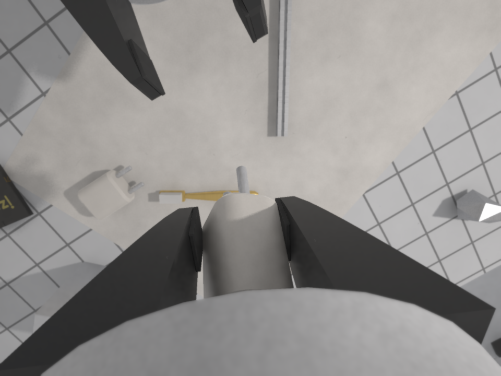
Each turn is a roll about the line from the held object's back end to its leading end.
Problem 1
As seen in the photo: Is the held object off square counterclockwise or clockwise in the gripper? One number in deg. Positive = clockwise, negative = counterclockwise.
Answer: 23

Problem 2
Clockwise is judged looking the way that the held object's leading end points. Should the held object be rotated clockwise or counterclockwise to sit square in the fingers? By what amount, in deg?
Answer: counterclockwise, 23°

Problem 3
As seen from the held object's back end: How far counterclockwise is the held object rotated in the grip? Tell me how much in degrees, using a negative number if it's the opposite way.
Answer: -23

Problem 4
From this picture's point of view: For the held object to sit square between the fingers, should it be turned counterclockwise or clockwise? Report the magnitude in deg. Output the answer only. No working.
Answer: counterclockwise, 23°
